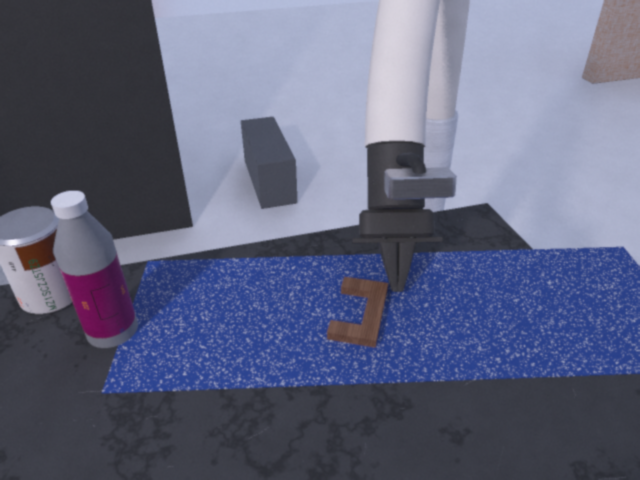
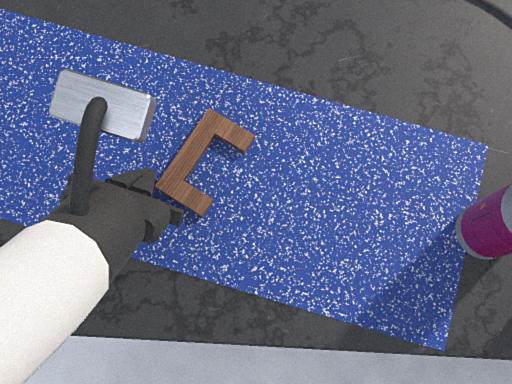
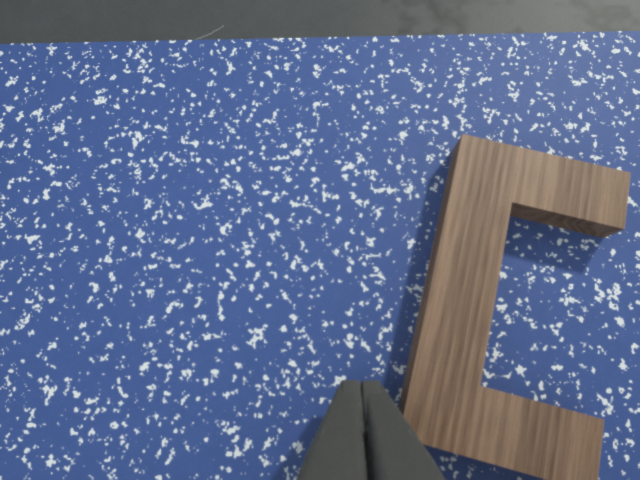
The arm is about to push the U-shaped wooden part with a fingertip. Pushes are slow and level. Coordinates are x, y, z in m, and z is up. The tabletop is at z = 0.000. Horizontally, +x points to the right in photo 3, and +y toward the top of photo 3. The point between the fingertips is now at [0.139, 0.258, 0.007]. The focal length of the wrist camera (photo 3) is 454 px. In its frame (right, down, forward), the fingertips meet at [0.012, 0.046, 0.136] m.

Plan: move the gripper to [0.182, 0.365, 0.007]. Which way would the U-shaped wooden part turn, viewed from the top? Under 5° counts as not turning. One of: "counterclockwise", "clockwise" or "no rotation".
no rotation
